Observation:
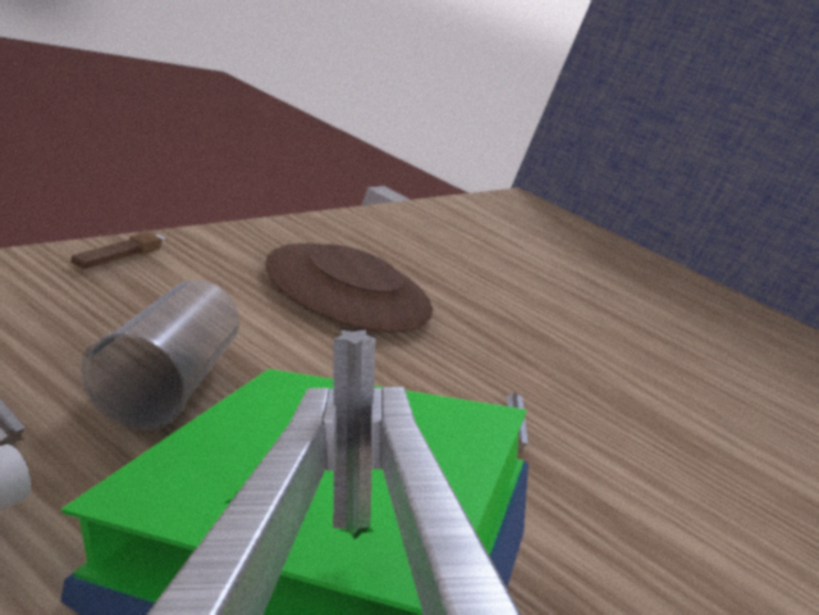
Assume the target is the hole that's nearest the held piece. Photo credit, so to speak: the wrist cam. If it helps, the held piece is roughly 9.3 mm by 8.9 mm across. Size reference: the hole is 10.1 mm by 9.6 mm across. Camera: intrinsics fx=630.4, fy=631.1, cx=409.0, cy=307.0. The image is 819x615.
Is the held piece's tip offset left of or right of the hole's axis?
left
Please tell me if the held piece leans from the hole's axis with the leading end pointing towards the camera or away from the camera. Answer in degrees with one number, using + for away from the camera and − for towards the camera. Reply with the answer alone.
+1
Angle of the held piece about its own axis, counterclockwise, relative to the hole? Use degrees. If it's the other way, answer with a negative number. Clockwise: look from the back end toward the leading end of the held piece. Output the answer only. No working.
+10
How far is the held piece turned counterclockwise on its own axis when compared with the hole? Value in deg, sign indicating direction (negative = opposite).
+10
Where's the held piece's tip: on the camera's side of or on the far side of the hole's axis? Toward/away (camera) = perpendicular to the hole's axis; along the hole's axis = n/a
camera's side
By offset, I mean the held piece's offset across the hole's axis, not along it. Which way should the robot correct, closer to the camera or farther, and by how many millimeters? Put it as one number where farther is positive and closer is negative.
+11.4 mm
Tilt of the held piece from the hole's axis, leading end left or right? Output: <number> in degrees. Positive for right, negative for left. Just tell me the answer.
-2
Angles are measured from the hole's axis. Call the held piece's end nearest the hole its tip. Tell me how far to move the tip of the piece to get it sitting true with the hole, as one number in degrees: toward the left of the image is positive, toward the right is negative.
-2°
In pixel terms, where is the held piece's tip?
[351, 523]
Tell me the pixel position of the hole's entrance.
[357, 527]
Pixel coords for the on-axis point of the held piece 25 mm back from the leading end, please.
[352, 435]
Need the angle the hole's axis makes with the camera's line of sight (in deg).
54
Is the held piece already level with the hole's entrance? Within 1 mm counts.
no
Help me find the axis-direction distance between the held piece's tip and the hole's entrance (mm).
9.7
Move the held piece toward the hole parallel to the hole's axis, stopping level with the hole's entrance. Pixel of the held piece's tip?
[352, 555]
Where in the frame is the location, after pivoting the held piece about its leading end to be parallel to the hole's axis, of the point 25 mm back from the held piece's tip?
[348, 434]
